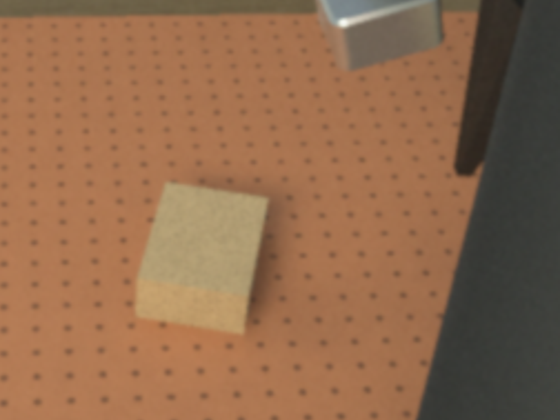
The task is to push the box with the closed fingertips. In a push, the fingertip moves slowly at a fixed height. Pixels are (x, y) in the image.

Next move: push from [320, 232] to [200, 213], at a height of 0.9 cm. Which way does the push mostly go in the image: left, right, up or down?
left

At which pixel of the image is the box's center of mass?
[203, 255]

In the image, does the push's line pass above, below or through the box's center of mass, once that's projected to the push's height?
Above it

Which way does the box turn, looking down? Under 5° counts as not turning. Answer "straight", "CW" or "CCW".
CCW
